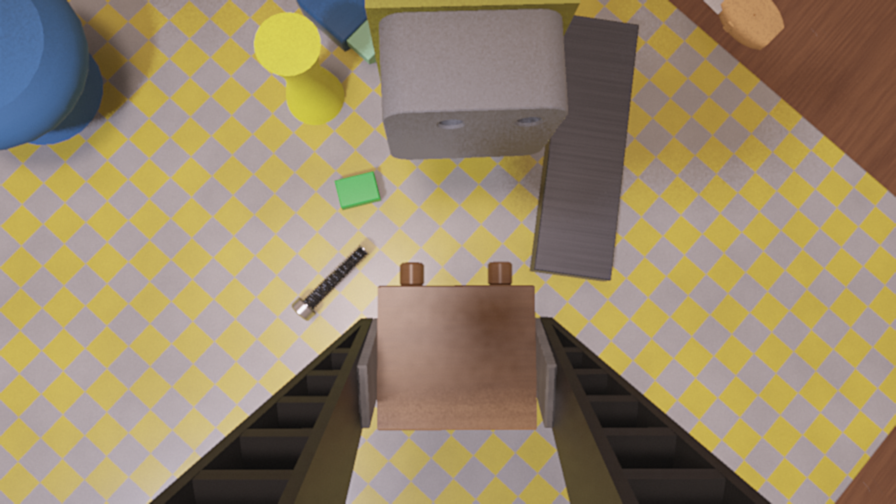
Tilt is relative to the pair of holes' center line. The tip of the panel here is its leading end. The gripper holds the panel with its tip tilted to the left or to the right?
The tip is tilted to the right.
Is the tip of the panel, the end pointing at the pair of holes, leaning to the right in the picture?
Yes
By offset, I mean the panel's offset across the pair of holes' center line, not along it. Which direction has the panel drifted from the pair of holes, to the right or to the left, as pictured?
It has drifted to the left.
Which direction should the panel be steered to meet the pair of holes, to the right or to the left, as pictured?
It should be steered to the right.
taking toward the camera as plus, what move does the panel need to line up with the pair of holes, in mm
-15 mm
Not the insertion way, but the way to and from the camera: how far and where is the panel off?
15 mm too close to the camera
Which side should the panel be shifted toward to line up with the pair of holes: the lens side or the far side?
the far side
